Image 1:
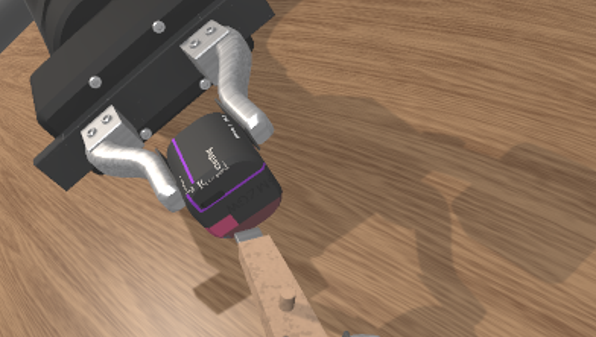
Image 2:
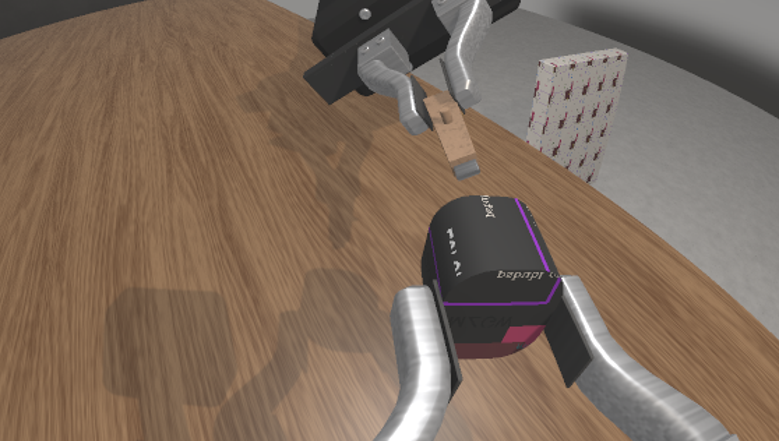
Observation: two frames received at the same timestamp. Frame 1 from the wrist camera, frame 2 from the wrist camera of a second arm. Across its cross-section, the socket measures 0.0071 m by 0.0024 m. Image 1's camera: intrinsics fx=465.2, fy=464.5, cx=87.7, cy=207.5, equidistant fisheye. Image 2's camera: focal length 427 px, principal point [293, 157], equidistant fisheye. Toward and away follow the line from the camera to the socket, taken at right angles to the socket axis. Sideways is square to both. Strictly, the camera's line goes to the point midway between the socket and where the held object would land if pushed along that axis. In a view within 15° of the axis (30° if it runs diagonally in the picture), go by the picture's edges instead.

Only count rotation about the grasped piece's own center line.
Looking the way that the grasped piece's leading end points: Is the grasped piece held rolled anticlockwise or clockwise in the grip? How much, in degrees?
12 deg anticlockwise
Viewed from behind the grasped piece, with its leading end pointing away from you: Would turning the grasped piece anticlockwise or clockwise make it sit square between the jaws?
Clockwise
